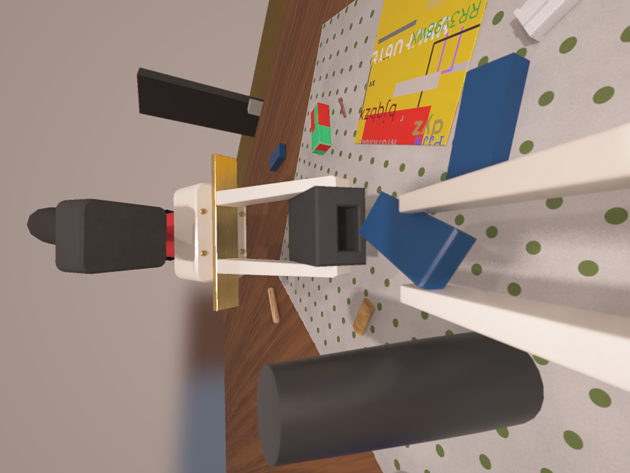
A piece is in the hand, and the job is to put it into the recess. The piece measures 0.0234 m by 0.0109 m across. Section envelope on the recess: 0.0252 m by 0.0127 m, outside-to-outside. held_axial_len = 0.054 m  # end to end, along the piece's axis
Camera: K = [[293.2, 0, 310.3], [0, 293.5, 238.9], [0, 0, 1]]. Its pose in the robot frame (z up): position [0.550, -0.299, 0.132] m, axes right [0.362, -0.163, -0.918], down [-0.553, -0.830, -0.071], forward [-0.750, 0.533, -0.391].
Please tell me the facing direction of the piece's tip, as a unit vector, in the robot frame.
[-0.55, 0.83, -0.09]
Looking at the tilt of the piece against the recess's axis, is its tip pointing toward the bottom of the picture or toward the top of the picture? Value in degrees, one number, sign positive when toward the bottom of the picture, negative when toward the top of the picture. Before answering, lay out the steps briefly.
Tip at (377, 215)
50 mm back along its center line: (441, 258)
If it were straight, that would be at (455, 203)
The difference has a component of 53.5 px toward the bottom of the picture
At about 2.86 px/mm, that's 53.5 / 2.86 = 18.7 mm
Its rear end leans asin(18.7 / 50) = 22° that way, so its tip points toward the top of the picture
Final answer: -22
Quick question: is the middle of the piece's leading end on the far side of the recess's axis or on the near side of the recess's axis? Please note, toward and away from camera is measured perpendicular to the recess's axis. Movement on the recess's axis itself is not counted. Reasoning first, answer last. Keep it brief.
Tip at (377, 215), recess at (348, 228)
Gap along the axis ≈ 19.7 mm
Pushed straight in, it lands at (358, 218)
Its miss has a component of 10.8 px to the far side
Scale that way ≈ 1.59 px/mm
Offset = 10.8 / 1.59 = 6.8 mm
Final answer: Far side
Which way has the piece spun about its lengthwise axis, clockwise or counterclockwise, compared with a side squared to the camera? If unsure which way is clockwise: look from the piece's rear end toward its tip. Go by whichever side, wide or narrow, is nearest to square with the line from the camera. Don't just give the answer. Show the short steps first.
Across its tip, its midline runs from (366, 234) to (387, 196)
Square to the camera, that would run from (364, 232) to (390, 197)
So it's rolled about 8° counterclockwise
Final answer: Counterclockwise
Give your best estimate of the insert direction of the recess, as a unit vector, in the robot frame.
[-0.83, 0.55, -0.07]
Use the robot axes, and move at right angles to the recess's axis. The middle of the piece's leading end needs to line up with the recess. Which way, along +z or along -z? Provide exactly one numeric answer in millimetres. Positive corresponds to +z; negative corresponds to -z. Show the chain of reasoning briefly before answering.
Move toward the bottom of the picture ≈ 5.1 mm, along [-0.53, -0.82, -0.20]
Move to the far side ≈ -6.8 mm, along [0.17, 0.13, -0.98]
z: 5.1 × -0.2 + -6.8 × -0.98 = 5.6 mm
Final answer: +5.6
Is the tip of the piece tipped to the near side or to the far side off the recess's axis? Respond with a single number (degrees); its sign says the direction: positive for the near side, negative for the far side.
-6
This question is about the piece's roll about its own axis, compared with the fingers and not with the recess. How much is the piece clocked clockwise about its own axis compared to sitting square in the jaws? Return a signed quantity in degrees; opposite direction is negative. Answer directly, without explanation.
+22
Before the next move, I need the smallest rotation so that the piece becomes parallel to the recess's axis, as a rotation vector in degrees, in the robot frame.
[-1, 2, 23]
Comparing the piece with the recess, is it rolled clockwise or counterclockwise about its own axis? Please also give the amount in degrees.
21° clockwise
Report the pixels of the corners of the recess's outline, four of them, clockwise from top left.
(338, 206), (358, 206), (359, 250), (338, 251)
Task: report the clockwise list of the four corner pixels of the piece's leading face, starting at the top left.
(380, 192), (394, 199), (373, 236), (359, 231)
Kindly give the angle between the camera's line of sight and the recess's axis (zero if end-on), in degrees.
26
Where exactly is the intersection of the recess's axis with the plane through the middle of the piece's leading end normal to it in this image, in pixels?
(366, 227)
